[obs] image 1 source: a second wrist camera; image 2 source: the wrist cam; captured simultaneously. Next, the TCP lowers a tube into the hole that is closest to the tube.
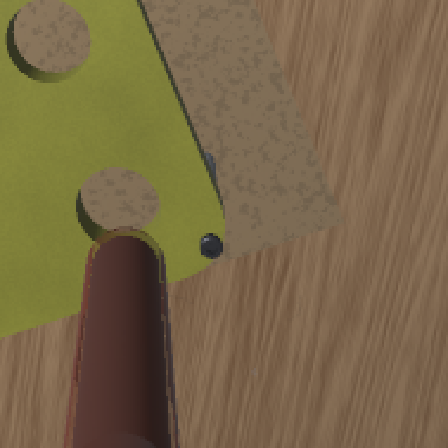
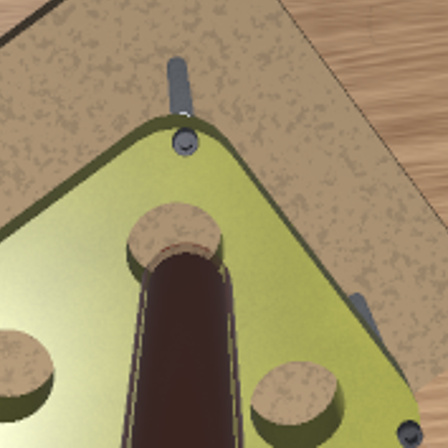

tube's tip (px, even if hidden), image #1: (125, 263)
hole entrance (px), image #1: (118, 208)
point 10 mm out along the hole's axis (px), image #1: (113, 234)
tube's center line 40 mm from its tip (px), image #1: (121, 429)
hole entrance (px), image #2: (175, 250)
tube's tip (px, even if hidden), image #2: (186, 285)
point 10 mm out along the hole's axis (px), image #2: (177, 283)
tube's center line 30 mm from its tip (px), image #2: (183, 416)
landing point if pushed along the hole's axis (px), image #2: (182, 232)
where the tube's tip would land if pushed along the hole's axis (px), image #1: (132, 218)

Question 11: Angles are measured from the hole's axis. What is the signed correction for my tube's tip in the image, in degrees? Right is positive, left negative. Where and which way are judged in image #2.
-3.8°

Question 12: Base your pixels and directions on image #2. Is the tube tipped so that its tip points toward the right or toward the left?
Its tip points toward the right.

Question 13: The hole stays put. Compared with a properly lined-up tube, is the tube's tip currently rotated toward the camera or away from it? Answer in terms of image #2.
The tip is rotated 3.8° away from the camera.

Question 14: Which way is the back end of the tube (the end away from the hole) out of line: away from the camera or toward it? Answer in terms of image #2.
Toward it

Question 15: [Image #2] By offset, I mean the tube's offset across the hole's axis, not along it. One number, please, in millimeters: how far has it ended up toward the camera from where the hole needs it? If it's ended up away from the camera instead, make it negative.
+3.6 mm

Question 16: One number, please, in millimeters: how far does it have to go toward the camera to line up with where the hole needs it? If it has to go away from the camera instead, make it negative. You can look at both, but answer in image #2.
-3.6 mm
